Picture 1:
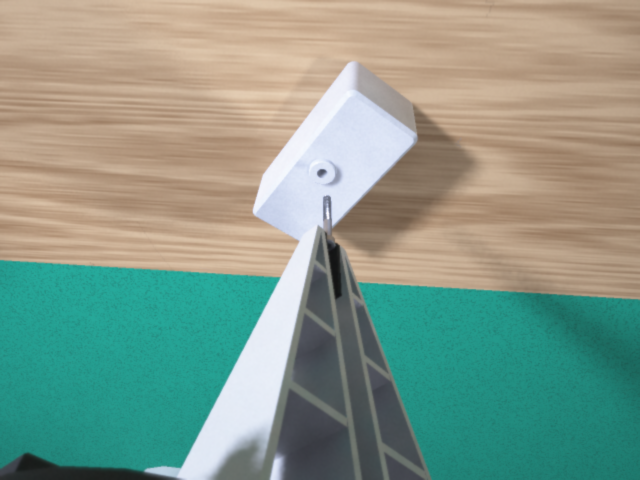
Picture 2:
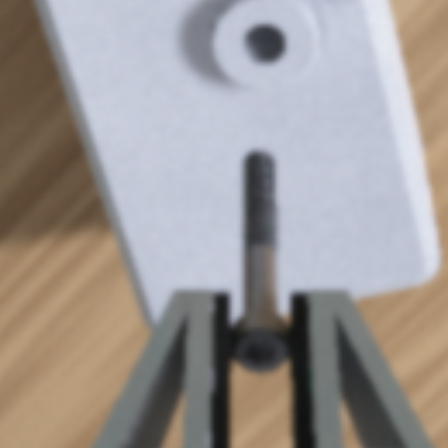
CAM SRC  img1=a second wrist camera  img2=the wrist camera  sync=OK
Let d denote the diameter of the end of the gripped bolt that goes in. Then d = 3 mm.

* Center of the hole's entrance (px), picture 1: [322, 173]
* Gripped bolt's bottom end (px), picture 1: [326, 198]
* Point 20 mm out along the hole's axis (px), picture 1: [318, 205]
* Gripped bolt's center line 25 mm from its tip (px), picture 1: [327, 242]
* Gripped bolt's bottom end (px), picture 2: [259, 162]
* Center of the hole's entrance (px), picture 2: [264, 44]
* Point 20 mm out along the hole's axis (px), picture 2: [266, 141]
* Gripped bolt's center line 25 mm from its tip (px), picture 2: [260, 338]
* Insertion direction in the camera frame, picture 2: [0.00, -0.54, 0.84]
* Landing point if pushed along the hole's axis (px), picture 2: [257, 74]
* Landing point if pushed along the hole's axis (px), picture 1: [329, 170]

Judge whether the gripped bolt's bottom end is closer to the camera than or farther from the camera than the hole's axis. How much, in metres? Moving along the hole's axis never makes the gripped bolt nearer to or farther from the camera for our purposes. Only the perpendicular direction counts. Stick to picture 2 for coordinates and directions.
Farther, 0.003 m

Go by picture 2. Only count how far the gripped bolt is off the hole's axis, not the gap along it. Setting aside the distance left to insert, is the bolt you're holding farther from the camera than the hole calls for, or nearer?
Farther

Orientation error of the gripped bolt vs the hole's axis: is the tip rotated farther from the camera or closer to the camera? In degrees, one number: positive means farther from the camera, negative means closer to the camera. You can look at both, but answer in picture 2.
-5

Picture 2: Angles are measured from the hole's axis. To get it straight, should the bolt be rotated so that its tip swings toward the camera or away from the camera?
Away from the camera
